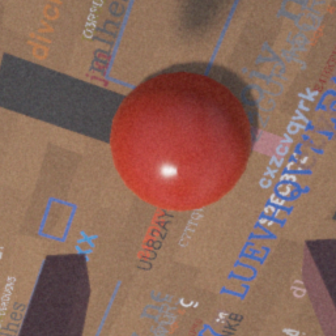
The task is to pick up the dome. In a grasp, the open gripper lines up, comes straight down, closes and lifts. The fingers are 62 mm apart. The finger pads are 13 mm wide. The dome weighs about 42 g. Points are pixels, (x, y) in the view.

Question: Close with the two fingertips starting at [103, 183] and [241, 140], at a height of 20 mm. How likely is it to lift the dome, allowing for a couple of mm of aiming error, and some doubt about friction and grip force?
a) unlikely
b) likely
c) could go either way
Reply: a
